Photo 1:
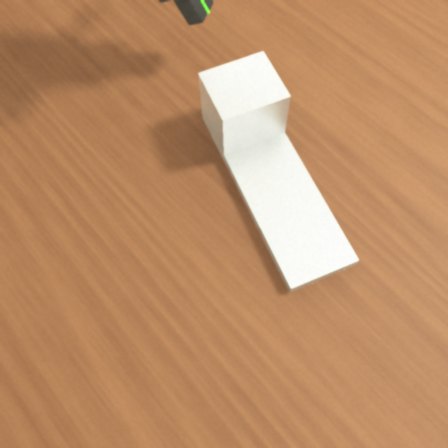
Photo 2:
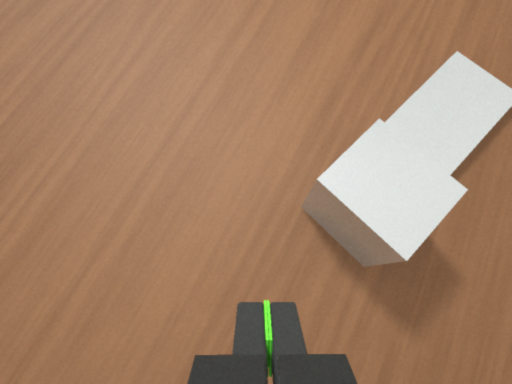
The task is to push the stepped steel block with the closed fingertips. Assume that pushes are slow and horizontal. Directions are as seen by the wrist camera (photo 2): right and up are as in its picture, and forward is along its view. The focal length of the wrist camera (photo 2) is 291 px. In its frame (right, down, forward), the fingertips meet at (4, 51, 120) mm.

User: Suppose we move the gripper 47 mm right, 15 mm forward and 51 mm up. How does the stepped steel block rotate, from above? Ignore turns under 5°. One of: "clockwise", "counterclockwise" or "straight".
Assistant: straight

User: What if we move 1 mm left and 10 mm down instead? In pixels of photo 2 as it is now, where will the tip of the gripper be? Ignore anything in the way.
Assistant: (263, 341)

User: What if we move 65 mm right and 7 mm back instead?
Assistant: (433, 324)
